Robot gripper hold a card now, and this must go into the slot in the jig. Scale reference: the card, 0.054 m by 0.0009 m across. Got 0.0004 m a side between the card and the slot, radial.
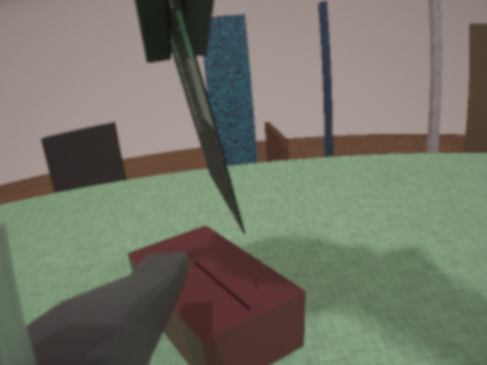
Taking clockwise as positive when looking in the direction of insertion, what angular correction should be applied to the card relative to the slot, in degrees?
-17.4°

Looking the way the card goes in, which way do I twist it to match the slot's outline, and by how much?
Counterclockwise, 17.4°

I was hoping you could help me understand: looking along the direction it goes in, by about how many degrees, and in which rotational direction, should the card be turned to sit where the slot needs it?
17.4° counterclockwise

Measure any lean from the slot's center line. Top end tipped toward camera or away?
toward

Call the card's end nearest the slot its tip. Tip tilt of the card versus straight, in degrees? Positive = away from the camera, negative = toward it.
+9.8°

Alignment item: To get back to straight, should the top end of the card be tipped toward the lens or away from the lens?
The top end should be tipped 9.8° away from the lens.

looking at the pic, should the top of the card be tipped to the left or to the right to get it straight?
right

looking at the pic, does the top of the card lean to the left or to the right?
left

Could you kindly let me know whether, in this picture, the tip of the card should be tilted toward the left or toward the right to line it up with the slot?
The tip should be tilted toward the left.

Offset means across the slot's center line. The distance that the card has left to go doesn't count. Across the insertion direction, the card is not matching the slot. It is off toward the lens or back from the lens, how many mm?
Toward the lens, 12.0 mm.

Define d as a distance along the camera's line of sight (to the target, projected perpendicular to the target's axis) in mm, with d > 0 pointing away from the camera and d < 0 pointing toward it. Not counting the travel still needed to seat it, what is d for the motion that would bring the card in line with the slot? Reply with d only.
12.0

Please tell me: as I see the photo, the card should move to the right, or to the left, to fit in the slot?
To the left

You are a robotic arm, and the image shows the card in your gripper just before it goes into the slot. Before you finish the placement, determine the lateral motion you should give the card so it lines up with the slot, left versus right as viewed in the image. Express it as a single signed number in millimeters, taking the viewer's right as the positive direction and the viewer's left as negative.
-7.1 mm
